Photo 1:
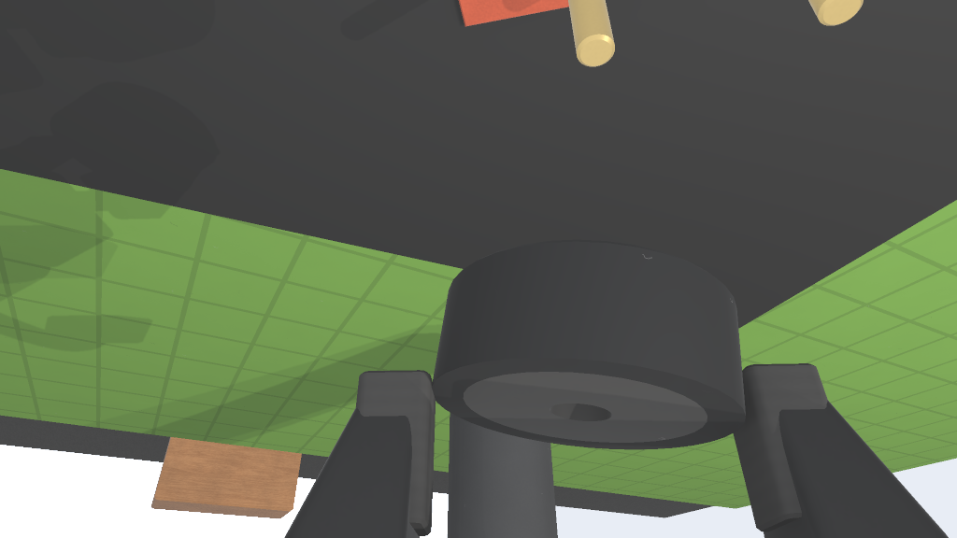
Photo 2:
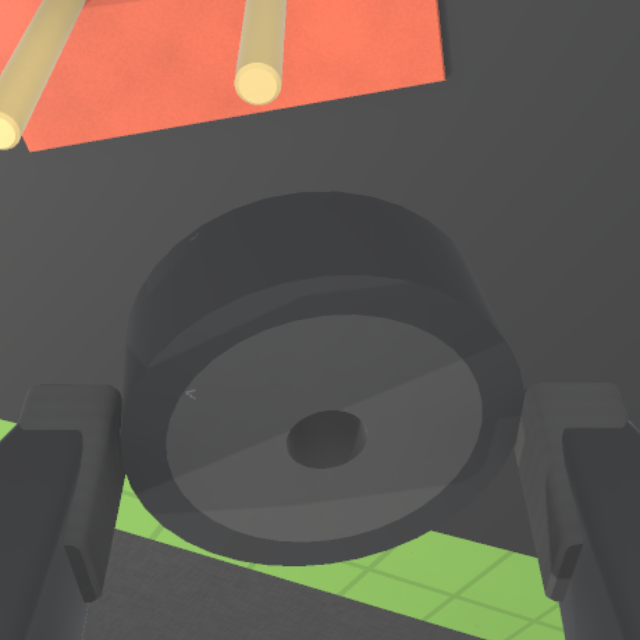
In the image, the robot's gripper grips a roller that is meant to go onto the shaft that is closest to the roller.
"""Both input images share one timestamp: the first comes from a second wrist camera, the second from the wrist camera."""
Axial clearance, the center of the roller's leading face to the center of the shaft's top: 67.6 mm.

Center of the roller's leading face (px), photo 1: (585, 310)
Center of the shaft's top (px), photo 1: (596, 53)
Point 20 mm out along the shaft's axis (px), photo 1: (607, 113)
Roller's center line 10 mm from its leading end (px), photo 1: (582, 367)
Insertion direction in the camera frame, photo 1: [-0.01, -0.84, 0.54]
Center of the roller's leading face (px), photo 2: (307, 343)
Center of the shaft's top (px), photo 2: (257, 86)
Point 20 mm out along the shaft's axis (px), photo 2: (251, 143)
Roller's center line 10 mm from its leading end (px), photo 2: (318, 397)
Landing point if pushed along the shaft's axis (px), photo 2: (309, 89)
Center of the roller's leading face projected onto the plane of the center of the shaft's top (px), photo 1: (554, 51)

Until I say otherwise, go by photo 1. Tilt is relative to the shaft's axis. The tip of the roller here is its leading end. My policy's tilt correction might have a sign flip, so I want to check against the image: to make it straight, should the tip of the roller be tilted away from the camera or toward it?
The tip should be tilted away from the camera.

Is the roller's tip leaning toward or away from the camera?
It's leaning toward the camera.

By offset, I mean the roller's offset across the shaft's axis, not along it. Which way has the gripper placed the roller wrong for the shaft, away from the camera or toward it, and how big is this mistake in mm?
Toward the camera, 3.0 mm.

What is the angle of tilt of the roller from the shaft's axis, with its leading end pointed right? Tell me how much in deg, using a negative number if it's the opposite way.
9

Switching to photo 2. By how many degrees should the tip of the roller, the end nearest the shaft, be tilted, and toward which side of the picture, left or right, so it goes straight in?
8° to the right

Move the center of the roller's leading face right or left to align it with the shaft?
Left
